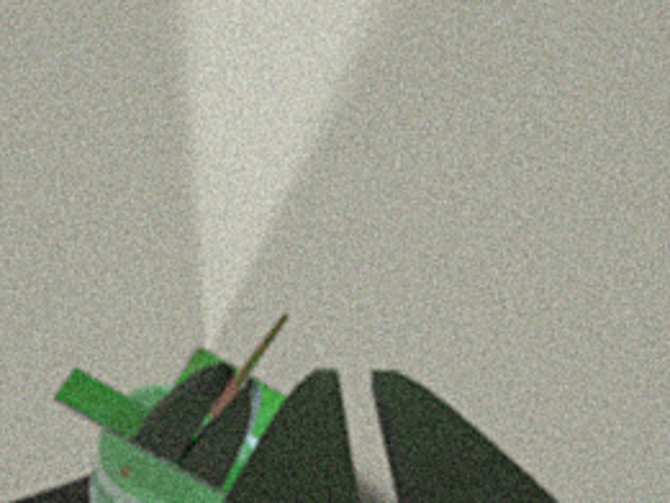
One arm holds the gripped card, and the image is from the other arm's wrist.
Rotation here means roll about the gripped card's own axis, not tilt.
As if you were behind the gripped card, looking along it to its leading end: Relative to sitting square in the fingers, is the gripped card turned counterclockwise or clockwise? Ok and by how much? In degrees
6° counterclockwise
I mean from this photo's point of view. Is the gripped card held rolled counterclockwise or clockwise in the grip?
Clockwise
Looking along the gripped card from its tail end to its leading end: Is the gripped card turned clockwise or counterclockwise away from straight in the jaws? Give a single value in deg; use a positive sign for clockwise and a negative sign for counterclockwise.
-6
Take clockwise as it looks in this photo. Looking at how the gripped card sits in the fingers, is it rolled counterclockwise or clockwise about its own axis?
Clockwise
